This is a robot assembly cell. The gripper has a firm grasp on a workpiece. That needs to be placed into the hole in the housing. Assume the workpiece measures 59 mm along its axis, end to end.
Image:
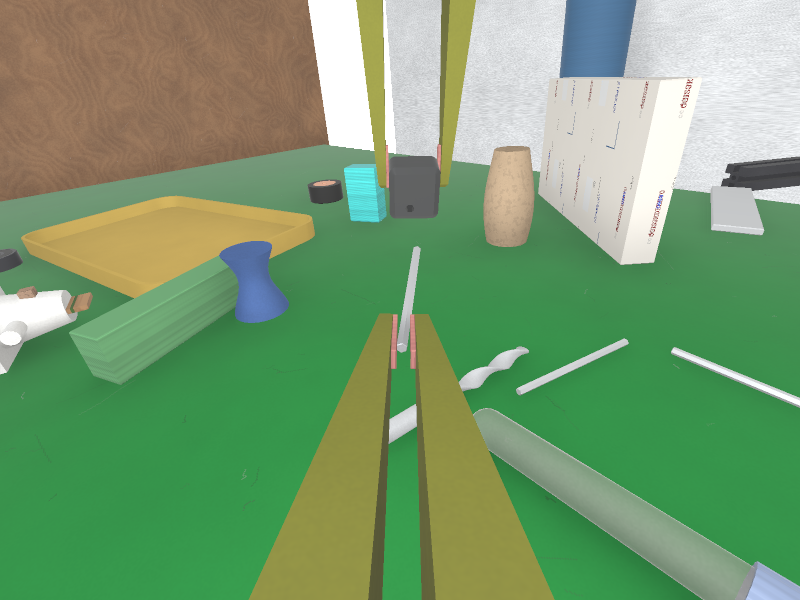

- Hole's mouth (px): (409, 208)
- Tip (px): (416, 249)
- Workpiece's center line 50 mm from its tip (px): (404, 327)
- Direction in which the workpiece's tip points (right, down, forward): [0.10, -0.52, 0.85]
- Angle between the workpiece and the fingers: 8°
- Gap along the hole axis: 33.9 mm
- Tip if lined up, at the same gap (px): (414, 248)
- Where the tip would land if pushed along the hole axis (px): (412, 209)
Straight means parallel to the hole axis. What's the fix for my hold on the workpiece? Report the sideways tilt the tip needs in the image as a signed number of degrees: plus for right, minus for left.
-6°
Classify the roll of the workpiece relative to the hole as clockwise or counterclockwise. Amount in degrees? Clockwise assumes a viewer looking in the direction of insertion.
Hard to tell from this view: probably between 20° counterclockwise and 56° counterclockwise. A closer look or another angle would help.
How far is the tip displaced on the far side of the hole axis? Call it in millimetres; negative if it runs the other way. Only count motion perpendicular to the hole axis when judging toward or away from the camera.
+0.6
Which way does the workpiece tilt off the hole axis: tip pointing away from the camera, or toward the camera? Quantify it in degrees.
Away, 7°
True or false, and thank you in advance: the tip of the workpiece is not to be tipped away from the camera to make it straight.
True
